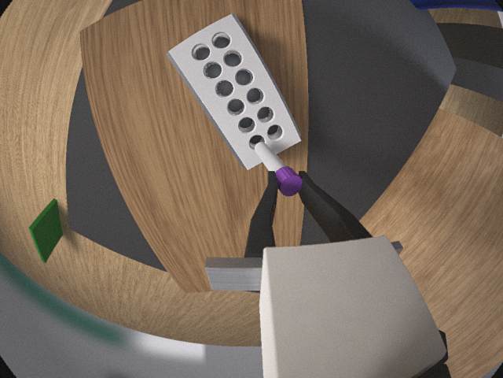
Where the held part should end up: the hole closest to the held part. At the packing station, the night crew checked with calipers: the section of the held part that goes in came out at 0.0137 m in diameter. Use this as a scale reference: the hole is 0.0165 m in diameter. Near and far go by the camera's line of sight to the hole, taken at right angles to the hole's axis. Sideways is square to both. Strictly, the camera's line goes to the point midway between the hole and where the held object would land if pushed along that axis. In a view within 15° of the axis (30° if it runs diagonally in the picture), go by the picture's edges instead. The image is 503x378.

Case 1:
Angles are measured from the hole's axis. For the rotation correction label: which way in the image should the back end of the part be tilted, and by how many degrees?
Left, 6°
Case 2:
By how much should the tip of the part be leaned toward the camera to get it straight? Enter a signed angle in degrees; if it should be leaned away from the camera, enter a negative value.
-3°
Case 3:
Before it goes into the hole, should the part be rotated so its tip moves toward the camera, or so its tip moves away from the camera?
It should be rotated so its tip moves away from the camera.
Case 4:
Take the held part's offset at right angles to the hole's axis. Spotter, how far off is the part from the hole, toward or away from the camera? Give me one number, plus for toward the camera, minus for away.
-3.0 mm
